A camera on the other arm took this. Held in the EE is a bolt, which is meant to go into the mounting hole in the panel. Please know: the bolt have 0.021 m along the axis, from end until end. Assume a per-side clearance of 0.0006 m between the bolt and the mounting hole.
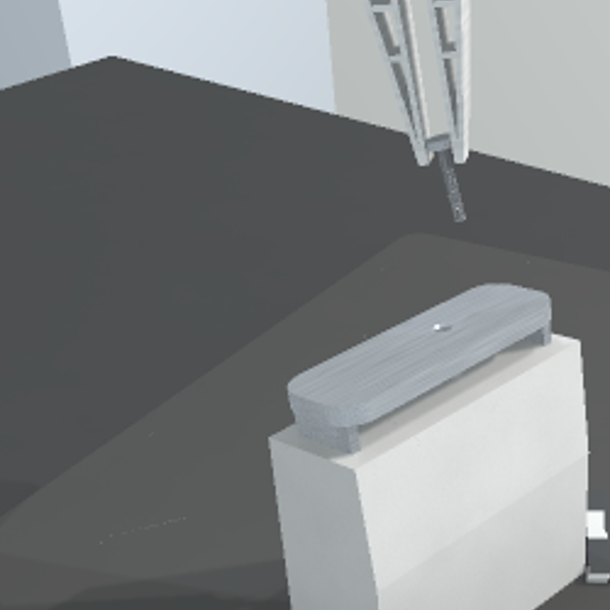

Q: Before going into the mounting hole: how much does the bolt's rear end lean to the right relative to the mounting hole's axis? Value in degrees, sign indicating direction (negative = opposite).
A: -8
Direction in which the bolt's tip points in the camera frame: [0.24, 0.84, 0.49]
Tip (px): (460, 220)
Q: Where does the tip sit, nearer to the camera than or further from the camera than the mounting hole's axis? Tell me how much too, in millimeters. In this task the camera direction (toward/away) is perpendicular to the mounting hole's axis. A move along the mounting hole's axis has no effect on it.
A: 6 mm further
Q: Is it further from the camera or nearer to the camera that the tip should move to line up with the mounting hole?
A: Nearer
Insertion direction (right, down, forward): [0.11, 0.85, 0.51]
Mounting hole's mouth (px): (442, 327)
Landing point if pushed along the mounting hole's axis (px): (472, 315)
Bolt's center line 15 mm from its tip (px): (445, 162)
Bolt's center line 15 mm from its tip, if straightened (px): (453, 161)
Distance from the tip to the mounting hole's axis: 10 mm
